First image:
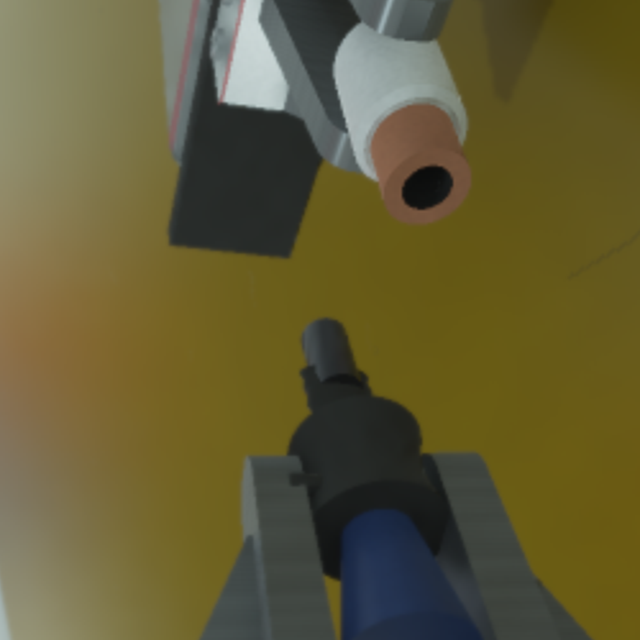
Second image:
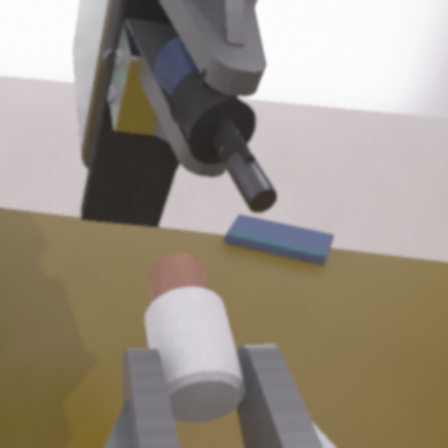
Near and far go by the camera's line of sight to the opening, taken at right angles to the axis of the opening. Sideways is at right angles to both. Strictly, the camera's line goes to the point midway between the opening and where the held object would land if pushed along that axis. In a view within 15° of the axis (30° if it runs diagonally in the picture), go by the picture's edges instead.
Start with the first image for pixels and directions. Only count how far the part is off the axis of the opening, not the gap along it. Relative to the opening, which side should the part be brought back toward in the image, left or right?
Right
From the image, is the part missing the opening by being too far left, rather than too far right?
Yes
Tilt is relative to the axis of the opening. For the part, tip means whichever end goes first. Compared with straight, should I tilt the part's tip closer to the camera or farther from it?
Closer to the camera.
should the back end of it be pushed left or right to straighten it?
left
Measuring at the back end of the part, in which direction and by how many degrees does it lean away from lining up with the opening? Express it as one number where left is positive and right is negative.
-3°
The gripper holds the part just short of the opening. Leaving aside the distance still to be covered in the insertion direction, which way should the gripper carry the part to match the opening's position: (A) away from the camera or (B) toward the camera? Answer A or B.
B
